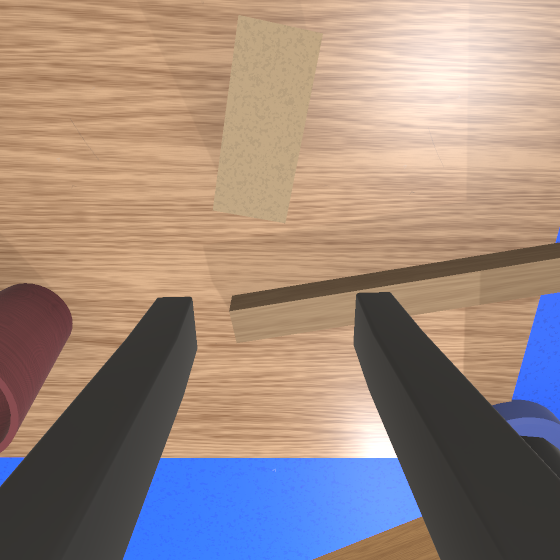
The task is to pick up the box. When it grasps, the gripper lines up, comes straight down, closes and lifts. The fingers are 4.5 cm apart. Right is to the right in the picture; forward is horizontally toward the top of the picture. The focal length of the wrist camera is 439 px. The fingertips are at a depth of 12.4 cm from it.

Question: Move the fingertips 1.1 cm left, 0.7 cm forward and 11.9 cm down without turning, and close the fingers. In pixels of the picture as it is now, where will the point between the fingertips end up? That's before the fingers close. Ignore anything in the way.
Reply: (251, 201)

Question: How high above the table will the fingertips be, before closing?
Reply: 2.5 cm

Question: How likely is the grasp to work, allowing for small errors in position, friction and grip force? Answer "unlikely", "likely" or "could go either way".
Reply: likely

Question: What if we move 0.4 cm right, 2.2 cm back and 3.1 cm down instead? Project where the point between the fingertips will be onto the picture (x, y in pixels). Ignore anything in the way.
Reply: (284, 333)

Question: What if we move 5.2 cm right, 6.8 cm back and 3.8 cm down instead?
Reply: (397, 419)

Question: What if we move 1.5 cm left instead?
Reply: (223, 322)

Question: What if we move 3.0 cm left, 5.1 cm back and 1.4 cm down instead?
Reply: (191, 431)
